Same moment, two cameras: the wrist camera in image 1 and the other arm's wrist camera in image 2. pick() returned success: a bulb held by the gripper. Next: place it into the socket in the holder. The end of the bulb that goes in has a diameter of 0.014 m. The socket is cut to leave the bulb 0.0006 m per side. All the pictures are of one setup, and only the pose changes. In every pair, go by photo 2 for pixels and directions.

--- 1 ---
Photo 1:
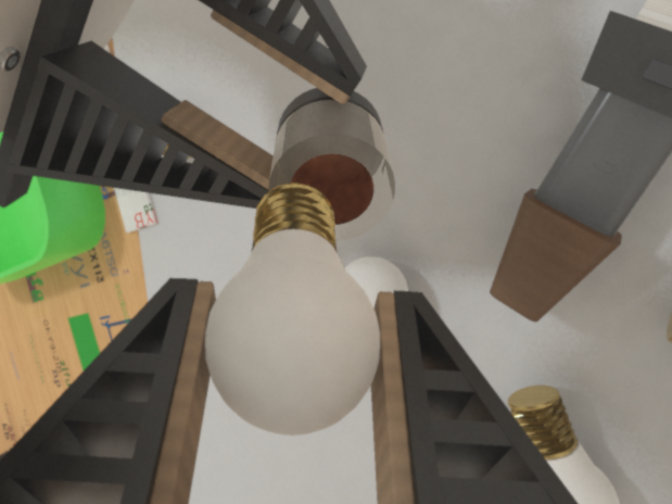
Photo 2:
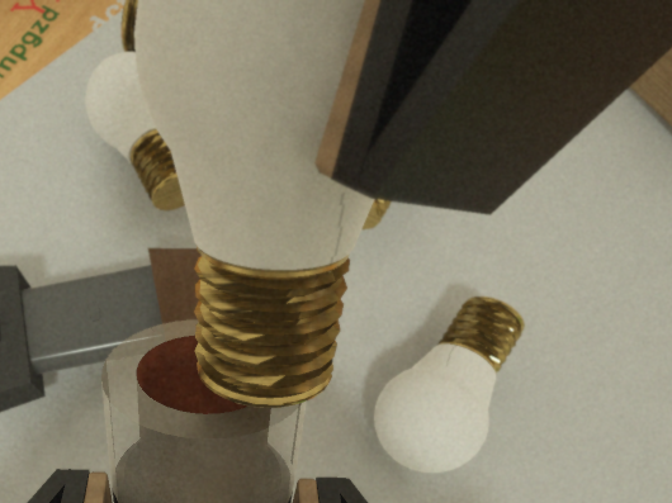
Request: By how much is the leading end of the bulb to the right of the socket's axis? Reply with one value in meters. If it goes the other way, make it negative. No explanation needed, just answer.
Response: 0.0061

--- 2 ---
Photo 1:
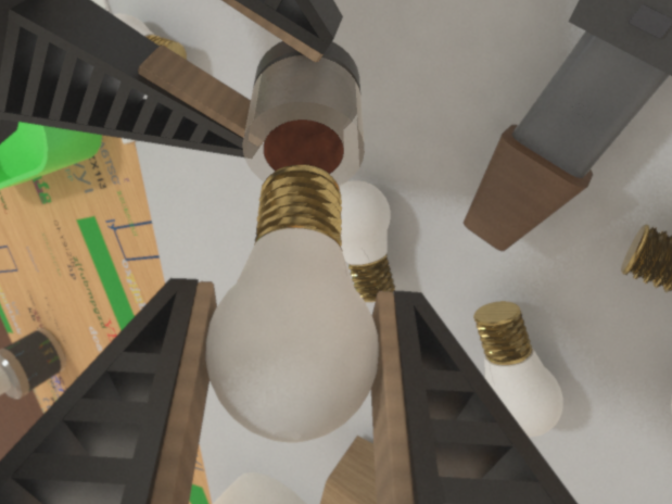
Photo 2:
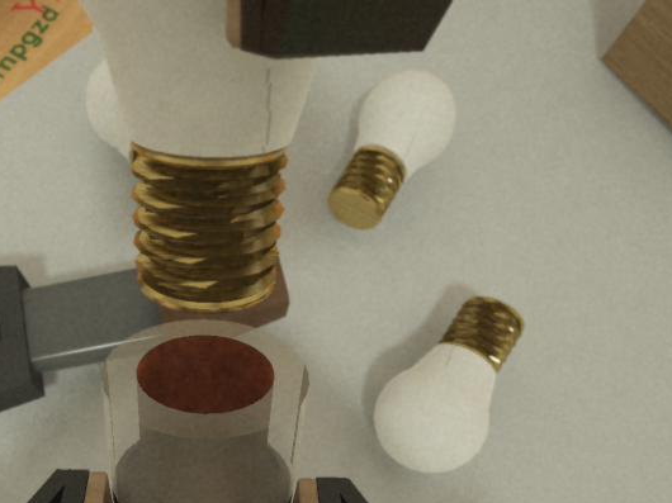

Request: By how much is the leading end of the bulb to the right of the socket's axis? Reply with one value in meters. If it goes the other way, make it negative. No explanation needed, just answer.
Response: -0.0002

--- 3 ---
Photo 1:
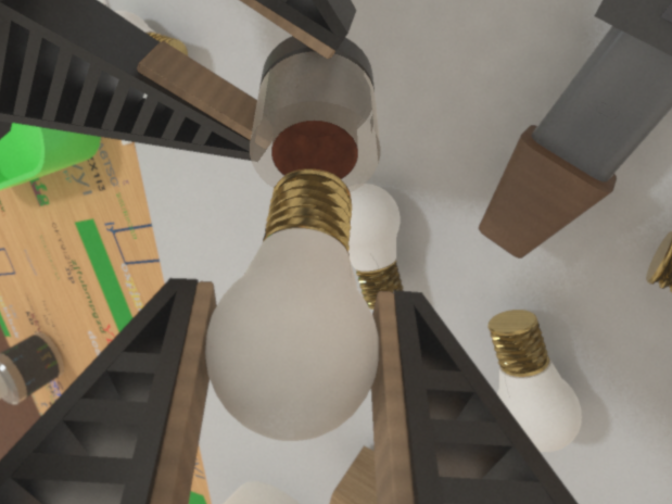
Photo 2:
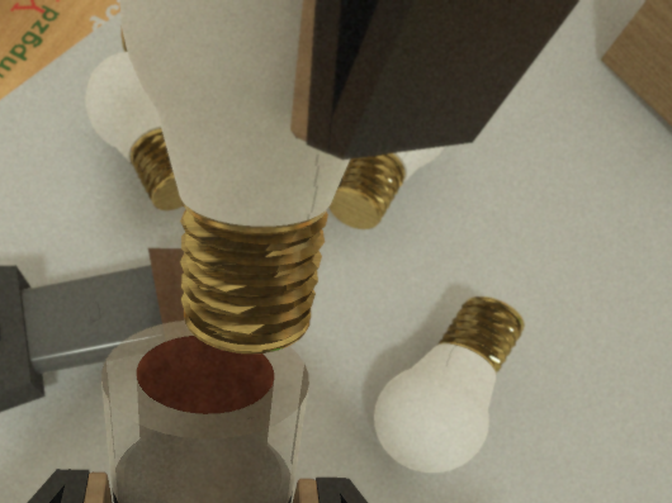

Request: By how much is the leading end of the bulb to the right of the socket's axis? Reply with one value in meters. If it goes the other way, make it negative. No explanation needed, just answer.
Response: 0.0041

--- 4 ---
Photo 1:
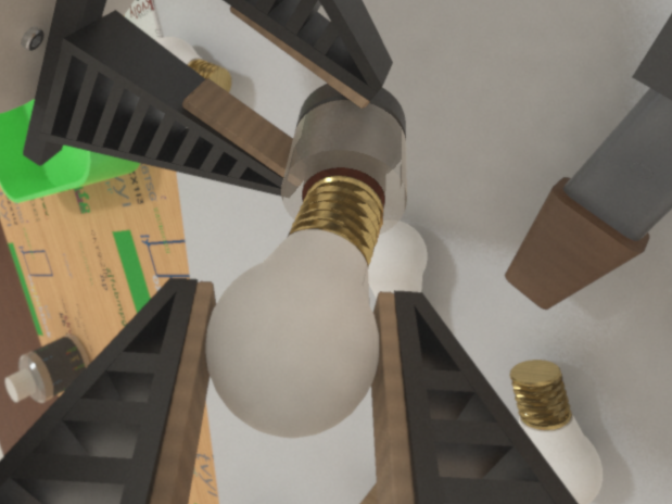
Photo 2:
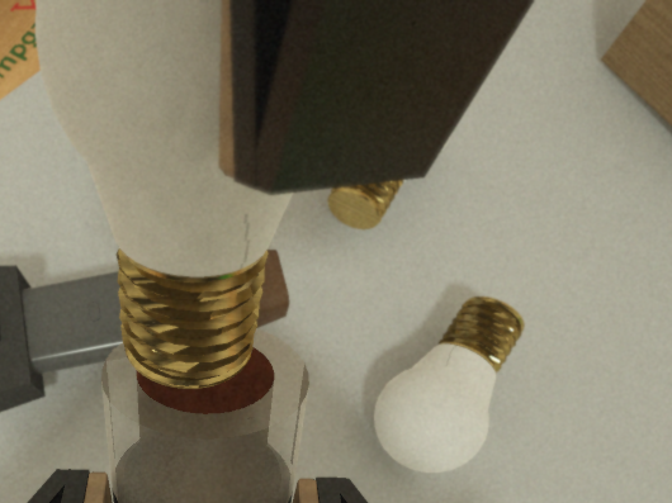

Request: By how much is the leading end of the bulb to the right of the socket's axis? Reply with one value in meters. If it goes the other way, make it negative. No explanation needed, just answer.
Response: -0.0019

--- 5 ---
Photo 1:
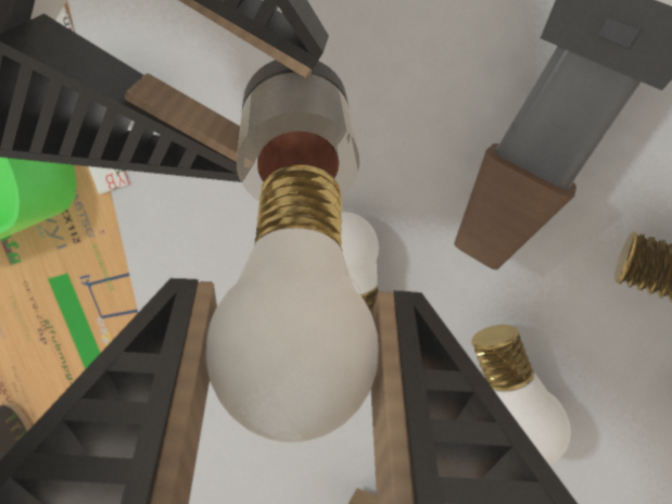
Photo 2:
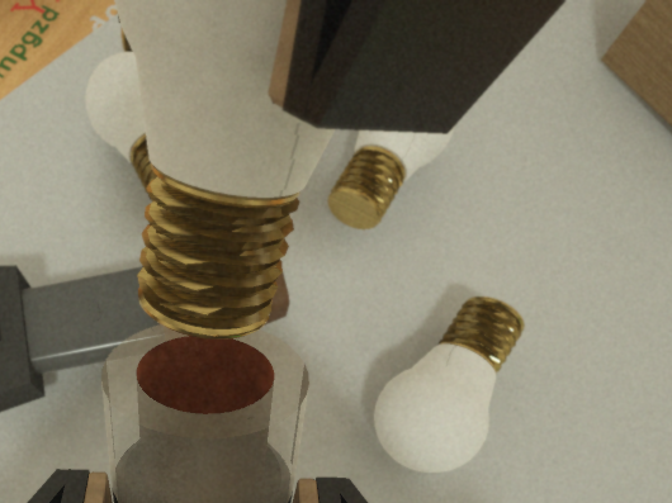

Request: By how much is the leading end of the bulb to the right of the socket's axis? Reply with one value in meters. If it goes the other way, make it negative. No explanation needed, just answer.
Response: -0.0004
